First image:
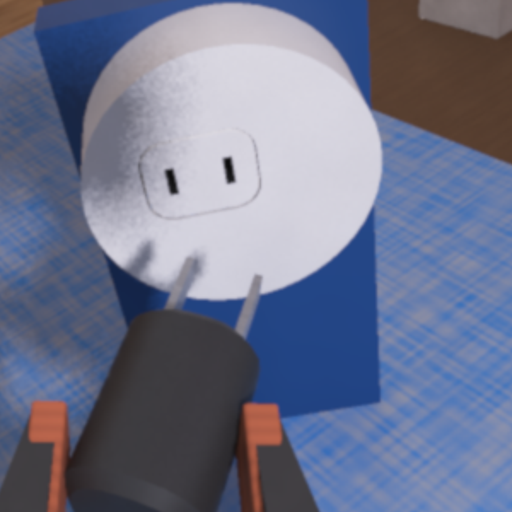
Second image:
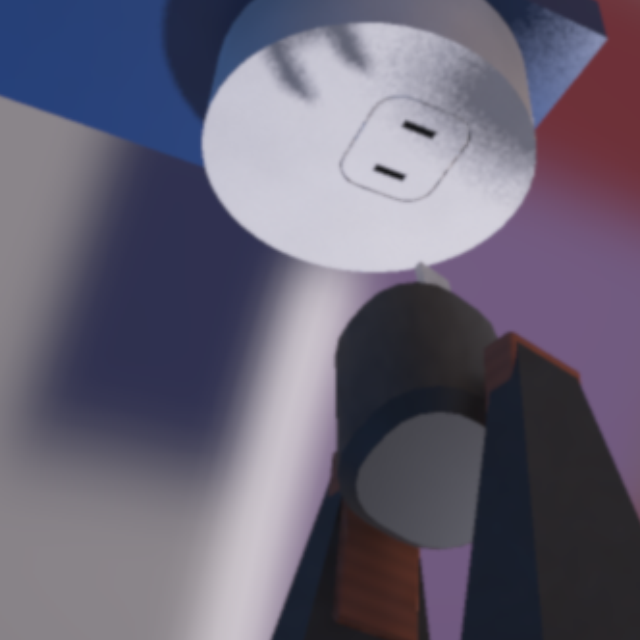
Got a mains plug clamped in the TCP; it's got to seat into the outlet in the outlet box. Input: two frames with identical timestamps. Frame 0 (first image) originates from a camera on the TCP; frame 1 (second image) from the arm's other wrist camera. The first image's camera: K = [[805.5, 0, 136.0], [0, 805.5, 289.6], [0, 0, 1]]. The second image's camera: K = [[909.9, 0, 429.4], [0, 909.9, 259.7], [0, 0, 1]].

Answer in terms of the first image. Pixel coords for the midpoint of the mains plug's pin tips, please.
(223, 275)
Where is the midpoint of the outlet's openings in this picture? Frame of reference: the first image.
(200, 176)
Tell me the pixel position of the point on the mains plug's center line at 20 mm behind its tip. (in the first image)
(190, 363)
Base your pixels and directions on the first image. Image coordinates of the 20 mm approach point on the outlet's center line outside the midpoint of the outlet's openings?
(208, 230)
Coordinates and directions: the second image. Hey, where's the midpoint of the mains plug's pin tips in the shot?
(407, 299)
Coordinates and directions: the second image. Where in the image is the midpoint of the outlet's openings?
(404, 151)
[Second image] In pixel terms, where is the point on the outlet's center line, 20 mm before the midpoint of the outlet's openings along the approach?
(404, 225)
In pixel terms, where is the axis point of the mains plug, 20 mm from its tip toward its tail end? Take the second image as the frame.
(418, 358)
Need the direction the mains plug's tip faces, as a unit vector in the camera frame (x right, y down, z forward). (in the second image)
[-0.10, -0.41, 0.90]
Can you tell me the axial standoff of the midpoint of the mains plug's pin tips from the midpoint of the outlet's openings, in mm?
36
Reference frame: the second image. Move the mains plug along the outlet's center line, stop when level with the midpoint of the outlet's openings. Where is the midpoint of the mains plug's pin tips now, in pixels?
(406, 158)
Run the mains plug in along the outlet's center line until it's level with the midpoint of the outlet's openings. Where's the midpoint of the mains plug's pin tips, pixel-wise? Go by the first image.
(206, 169)
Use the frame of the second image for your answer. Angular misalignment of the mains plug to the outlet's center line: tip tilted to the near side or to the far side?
far side
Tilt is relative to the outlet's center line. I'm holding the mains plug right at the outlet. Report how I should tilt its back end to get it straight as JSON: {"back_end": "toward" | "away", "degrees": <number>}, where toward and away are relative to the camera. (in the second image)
{"back_end": "away", "degrees": 24}
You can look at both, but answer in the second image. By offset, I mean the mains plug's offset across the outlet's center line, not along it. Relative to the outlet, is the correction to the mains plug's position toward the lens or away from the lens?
Toward the lens
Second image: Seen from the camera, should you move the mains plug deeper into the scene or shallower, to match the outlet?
Shallower
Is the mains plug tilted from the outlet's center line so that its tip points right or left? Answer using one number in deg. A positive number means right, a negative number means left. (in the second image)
-4
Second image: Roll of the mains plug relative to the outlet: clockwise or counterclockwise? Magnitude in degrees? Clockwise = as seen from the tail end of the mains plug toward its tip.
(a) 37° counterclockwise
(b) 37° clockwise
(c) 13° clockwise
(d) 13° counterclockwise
c
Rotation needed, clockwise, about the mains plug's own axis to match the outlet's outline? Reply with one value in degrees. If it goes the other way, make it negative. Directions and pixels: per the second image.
-13
